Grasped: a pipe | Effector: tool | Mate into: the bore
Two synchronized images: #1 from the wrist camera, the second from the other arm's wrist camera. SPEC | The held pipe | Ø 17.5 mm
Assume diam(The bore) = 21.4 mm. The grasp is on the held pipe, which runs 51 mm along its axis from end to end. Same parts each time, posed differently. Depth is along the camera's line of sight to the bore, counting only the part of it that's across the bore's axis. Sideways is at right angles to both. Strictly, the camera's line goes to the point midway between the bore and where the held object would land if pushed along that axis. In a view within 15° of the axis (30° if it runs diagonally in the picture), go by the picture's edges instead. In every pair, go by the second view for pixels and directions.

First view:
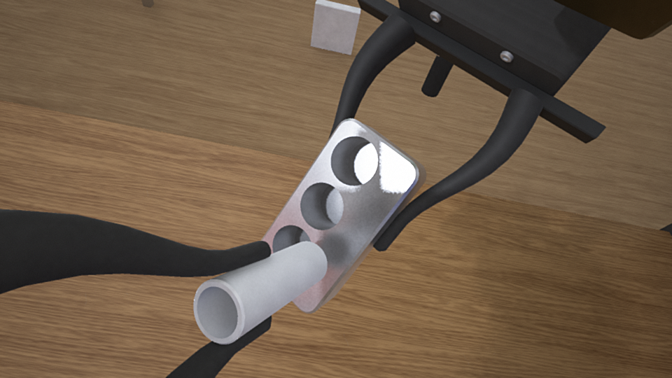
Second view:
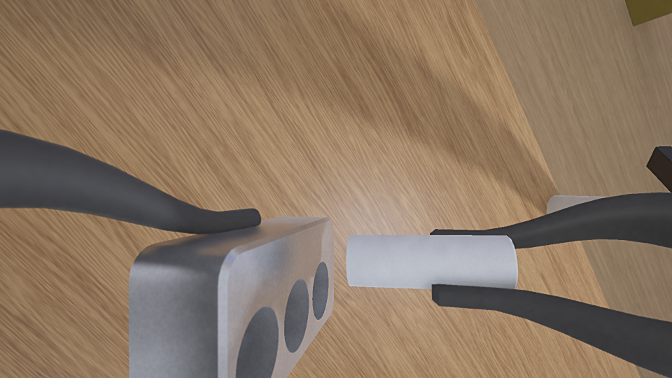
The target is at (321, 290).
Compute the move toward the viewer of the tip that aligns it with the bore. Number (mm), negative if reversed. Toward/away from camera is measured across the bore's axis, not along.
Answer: -11.0
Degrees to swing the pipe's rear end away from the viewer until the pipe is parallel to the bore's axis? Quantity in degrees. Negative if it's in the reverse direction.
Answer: -1
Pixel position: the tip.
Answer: (350, 260)
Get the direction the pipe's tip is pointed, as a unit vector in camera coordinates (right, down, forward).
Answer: [-0.98, 0.03, 0.21]

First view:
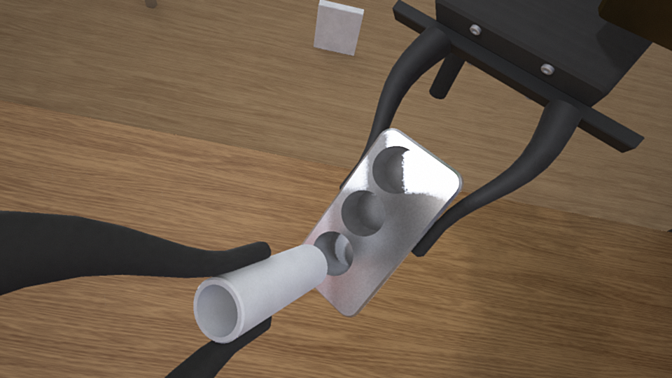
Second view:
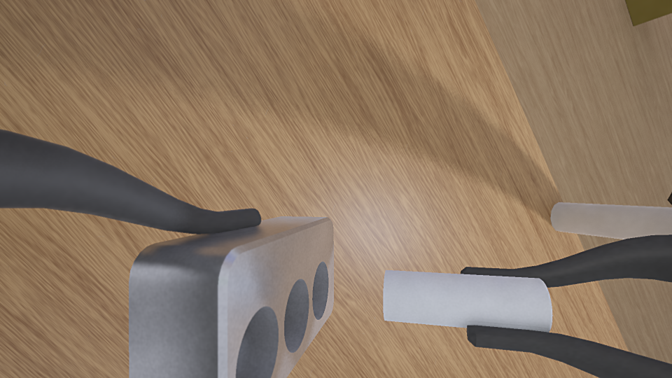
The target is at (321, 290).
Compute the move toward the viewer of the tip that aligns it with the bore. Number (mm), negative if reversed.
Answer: 0.0
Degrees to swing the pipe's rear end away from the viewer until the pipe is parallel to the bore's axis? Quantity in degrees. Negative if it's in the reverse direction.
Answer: 0
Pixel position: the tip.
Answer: (385, 294)
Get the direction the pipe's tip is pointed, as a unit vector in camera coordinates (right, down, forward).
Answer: [-0.97, 0.01, 0.24]

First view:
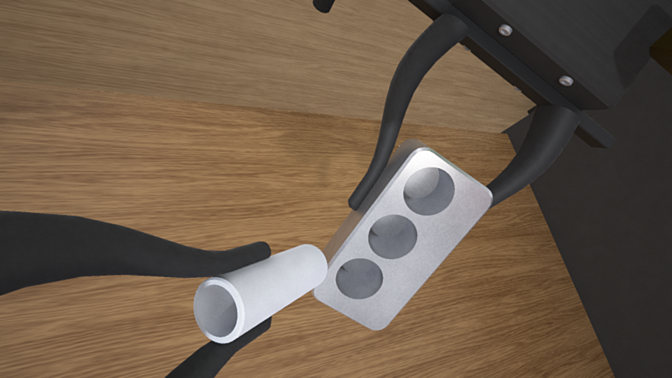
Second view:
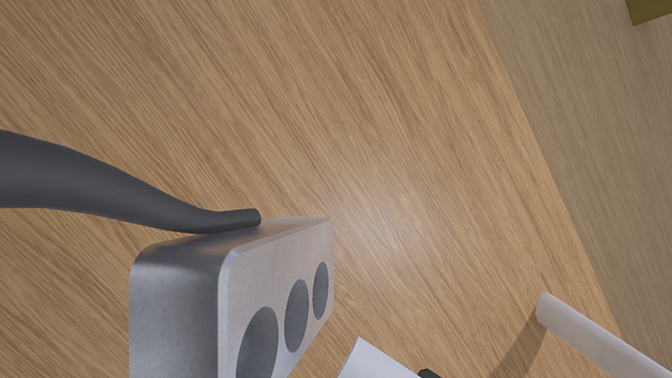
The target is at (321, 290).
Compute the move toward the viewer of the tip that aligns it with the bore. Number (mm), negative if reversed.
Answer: 11.4
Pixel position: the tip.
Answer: (347, 358)
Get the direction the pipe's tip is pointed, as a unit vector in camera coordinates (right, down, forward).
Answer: [-0.85, -0.48, 0.21]

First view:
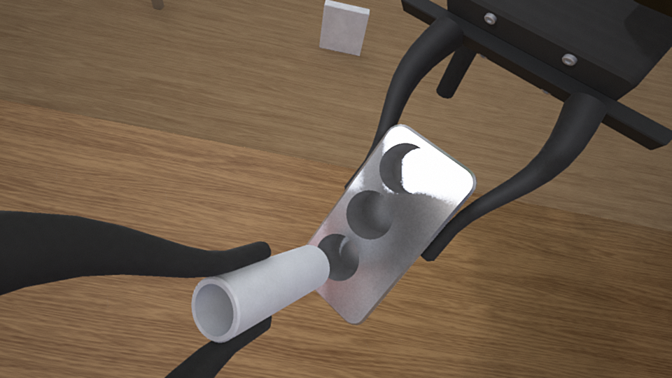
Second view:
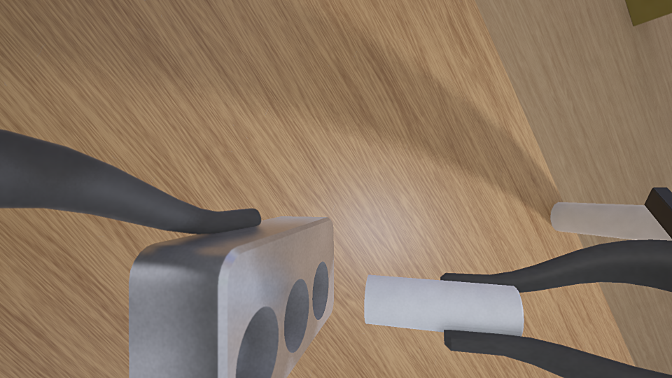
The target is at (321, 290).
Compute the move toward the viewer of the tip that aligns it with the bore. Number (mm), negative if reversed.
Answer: 3.5
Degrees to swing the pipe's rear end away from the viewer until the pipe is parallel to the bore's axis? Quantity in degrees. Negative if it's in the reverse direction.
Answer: -1
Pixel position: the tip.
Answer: (367, 298)
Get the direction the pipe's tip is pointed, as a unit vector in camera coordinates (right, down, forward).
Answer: [-0.97, -0.02, 0.23]
